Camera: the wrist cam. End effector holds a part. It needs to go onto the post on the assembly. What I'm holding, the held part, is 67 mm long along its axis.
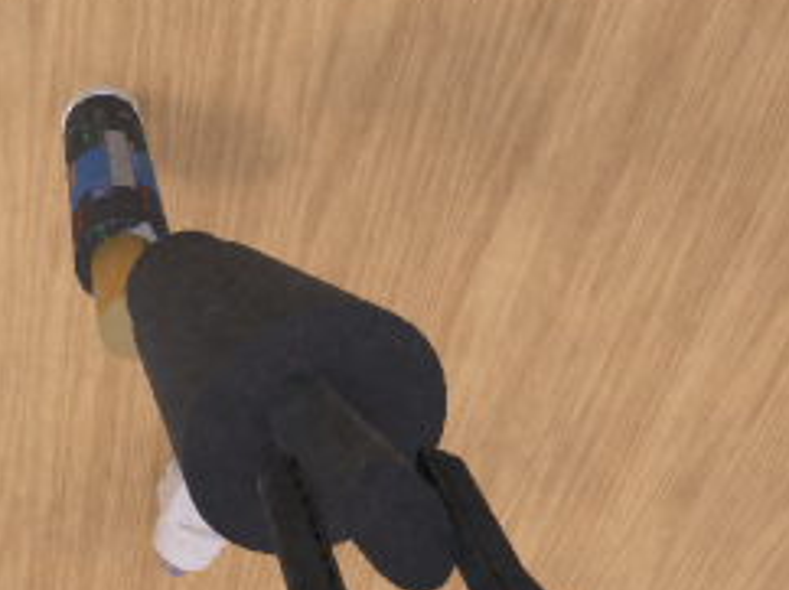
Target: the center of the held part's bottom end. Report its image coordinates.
(183, 287)

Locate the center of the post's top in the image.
(136, 327)

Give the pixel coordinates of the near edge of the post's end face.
(129, 295)

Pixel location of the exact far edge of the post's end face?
(143, 358)

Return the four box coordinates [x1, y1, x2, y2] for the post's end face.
[98, 294, 174, 359]

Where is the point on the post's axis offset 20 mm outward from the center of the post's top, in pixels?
(147, 391)

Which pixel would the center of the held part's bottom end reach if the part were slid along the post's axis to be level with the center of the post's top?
(167, 227)

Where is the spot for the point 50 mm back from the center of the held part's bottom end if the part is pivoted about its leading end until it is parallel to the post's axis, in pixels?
(239, 505)

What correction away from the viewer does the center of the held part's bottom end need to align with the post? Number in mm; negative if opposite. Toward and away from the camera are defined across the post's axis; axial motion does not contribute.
19.1

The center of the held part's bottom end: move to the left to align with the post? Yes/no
yes

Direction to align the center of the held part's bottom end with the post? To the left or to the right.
left

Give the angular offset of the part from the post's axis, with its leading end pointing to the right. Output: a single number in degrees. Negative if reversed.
-12

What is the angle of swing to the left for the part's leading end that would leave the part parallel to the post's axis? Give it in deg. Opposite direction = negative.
-12

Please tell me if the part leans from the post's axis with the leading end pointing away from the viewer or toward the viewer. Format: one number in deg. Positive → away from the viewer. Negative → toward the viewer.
6

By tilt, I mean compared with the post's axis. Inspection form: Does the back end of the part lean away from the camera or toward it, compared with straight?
The back end leans 6° toward the camera.
